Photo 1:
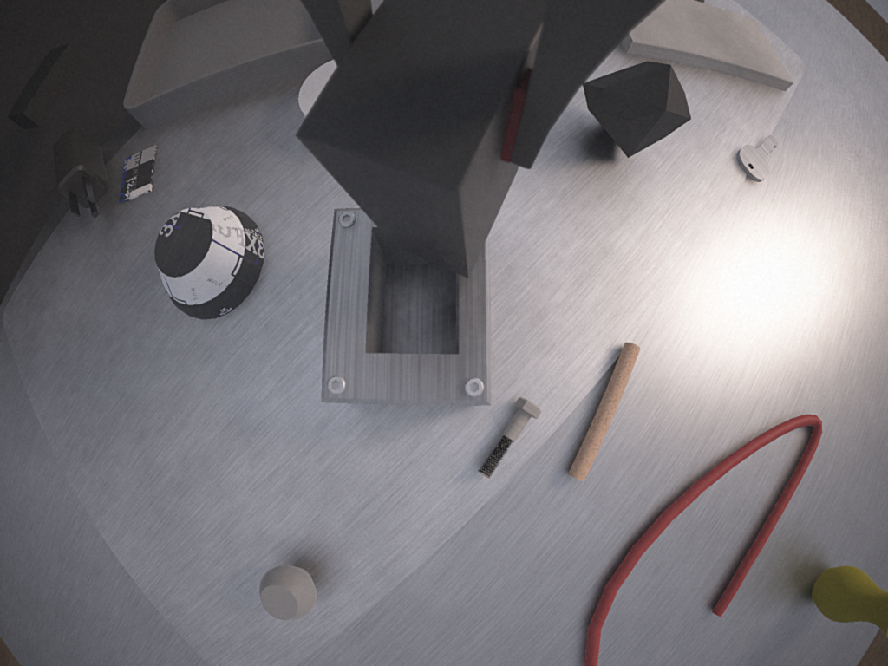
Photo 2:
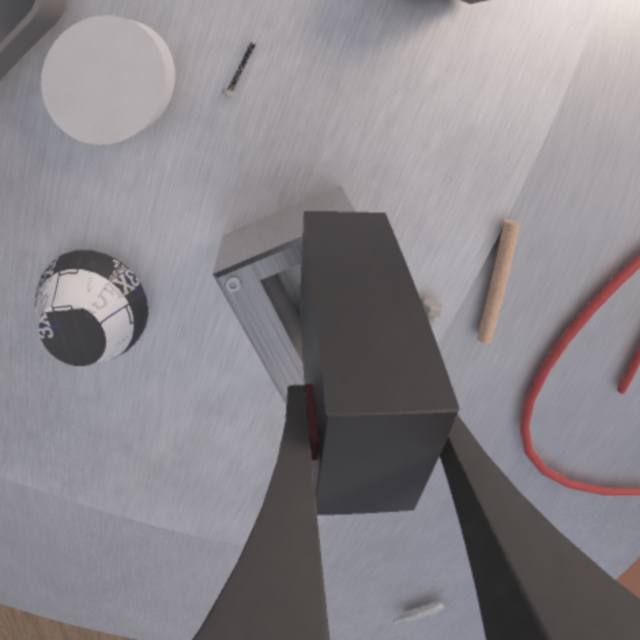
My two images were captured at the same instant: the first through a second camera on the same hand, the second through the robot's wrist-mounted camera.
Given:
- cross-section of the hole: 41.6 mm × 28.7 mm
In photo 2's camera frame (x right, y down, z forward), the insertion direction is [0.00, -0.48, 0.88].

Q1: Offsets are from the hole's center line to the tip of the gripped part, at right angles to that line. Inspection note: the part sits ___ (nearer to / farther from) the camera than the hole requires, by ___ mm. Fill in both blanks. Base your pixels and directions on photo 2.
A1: Nearer to, 23.1 mm

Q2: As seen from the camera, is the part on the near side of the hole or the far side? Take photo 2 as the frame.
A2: near

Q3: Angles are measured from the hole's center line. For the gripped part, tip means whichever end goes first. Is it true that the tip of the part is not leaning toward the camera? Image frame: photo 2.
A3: No

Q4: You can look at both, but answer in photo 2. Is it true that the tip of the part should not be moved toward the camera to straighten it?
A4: Yes

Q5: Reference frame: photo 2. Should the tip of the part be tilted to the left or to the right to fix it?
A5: The tip should be tilted to the left.

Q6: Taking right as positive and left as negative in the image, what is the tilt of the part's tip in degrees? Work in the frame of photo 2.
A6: 3°

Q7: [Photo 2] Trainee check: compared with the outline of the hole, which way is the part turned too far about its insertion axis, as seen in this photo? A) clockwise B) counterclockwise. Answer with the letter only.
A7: A

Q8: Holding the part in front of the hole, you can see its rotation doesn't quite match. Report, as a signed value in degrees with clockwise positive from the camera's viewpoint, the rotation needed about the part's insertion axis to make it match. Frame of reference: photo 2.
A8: -24 degrees

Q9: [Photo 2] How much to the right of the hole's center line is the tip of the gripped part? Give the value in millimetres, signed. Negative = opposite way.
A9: 9.7

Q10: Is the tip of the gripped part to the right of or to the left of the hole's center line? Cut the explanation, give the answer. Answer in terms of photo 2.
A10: right
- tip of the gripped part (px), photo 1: (457, 207)
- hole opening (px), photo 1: (413, 287)
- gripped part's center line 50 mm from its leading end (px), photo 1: (445, 127)
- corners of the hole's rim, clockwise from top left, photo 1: (371, 227), (459, 227), (459, 354), (365, 353)
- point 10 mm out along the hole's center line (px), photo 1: (410, 278)
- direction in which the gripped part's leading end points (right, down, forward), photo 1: [0.07, 0.01, 1.00]
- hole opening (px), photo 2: (321, 313)
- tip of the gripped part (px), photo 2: (340, 264)
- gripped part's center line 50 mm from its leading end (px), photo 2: (363, 385)
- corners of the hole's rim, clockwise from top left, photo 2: (259, 280), (338, 248), (377, 344), (306, 371)
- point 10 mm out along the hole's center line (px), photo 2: (324, 328)
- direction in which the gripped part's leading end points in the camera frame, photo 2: [0.00, -0.63, 0.78]
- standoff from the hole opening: 13.5 mm
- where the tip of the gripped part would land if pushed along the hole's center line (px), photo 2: (334, 248)
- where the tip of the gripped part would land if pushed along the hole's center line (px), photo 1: (455, 225)

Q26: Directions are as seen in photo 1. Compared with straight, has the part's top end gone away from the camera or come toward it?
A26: Toward

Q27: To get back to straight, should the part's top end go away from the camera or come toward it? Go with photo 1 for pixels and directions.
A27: Away
